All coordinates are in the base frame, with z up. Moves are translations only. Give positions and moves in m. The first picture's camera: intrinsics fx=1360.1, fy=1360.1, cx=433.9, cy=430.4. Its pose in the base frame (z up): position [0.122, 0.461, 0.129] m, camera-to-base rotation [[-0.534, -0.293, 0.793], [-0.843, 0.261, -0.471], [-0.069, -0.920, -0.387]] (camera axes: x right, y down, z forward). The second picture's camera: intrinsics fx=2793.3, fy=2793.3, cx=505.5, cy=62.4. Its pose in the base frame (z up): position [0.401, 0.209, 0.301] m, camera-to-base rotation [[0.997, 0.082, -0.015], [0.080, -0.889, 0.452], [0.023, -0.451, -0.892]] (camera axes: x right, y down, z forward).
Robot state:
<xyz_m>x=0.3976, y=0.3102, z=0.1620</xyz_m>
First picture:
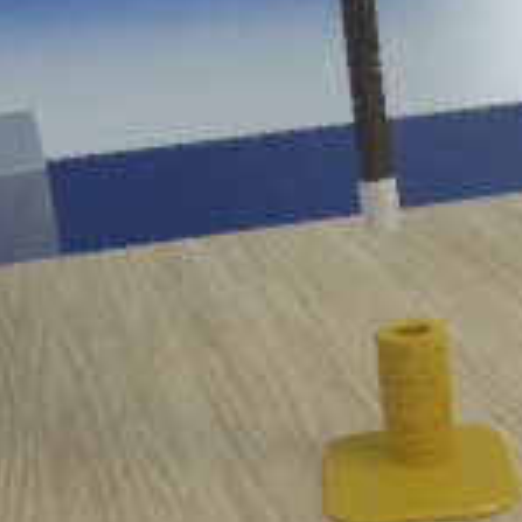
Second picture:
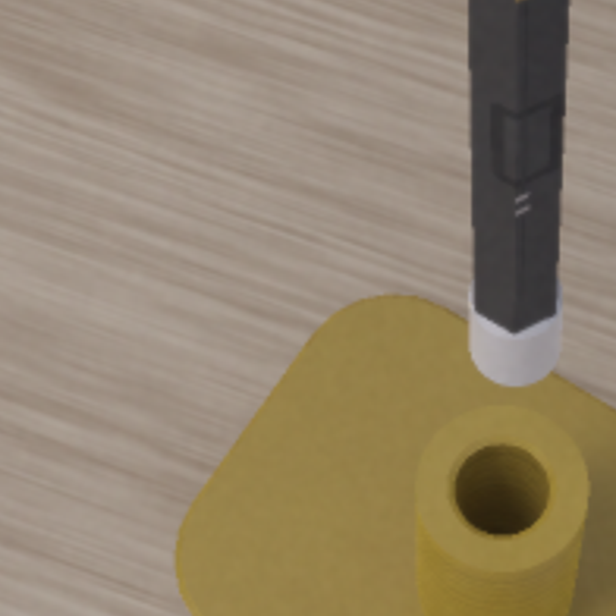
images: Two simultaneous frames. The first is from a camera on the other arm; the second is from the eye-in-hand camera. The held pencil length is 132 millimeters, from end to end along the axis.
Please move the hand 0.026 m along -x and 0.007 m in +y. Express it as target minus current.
x=-0.0260, y=0.0070, z=0.0000
